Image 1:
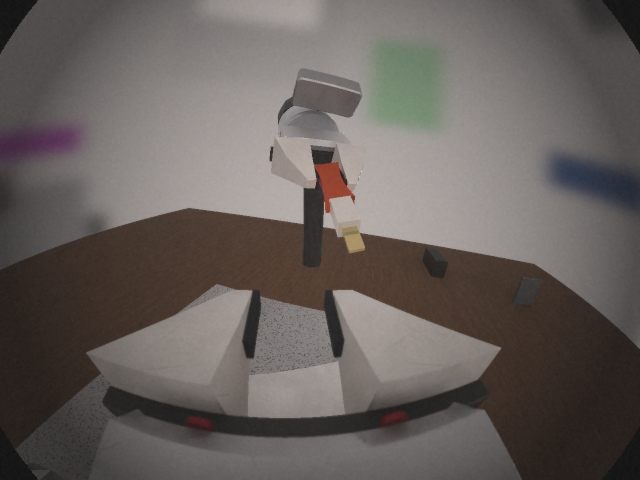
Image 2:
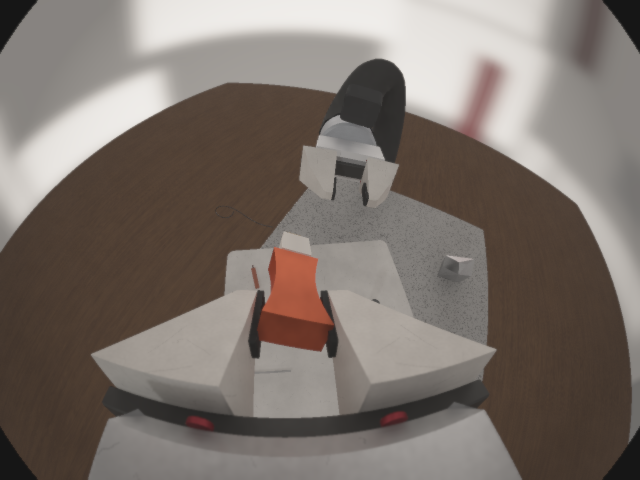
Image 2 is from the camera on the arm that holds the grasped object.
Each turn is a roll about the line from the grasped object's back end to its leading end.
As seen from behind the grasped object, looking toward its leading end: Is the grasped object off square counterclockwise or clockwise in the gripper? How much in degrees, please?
Clockwise, 15.9 degrees
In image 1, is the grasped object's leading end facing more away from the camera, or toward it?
Toward
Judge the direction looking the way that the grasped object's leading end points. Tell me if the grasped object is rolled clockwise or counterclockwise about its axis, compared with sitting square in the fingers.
Clockwise
